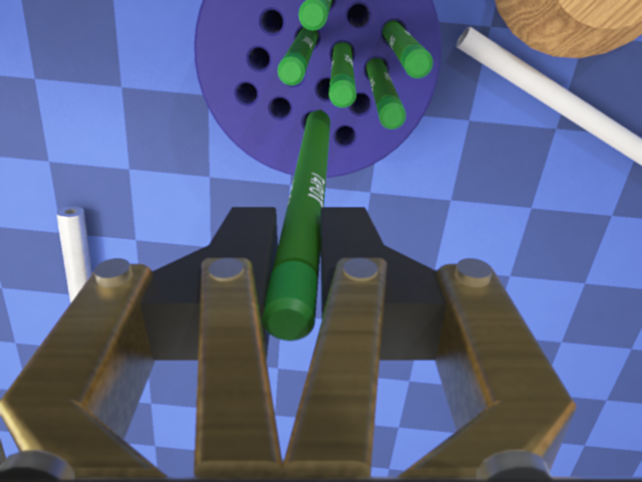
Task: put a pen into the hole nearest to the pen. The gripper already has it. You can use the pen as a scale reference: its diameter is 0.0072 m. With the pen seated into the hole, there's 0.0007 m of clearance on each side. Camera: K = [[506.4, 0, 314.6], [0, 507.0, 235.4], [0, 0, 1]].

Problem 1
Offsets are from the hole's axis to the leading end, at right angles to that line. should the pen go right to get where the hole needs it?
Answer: yes
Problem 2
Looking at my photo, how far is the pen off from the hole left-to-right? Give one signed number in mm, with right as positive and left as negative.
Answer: -1 mm
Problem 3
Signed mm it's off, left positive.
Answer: 1 mm
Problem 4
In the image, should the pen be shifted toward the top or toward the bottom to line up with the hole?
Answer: Toward the bottom
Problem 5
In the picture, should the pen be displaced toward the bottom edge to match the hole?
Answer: Yes
